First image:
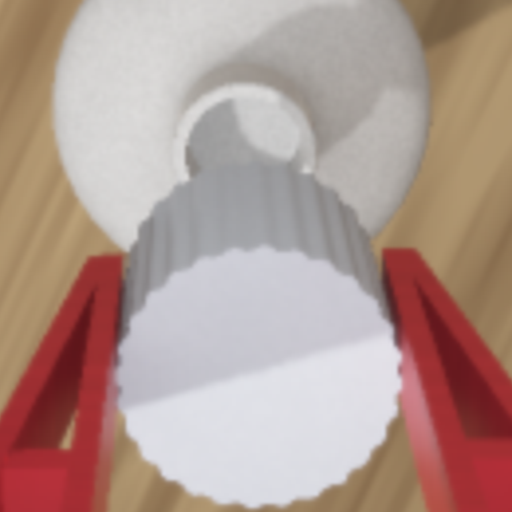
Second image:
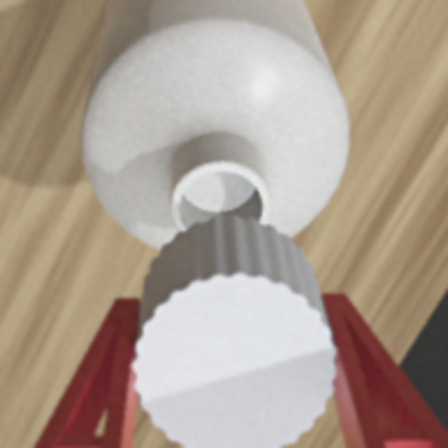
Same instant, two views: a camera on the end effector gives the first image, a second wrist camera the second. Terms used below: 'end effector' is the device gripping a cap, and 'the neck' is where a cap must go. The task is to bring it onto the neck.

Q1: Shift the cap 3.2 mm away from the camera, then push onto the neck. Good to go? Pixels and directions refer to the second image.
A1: No. Tilt the cap's back end 8 degrees away from the camera, pivoting on its leading end. Then make that move, and slide it straight on.
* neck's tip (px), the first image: (244, 155)
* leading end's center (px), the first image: (251, 278)
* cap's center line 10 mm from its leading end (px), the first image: (255, 341)
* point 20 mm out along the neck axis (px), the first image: (248, 216)
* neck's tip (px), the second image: (221, 208)
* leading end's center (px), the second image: (230, 299)
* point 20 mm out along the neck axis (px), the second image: (227, 287)
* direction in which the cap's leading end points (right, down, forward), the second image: [-0.01, -0.18, 0.98]
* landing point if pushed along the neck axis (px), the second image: (220, 190)
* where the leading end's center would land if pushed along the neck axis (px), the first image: (246, 184)
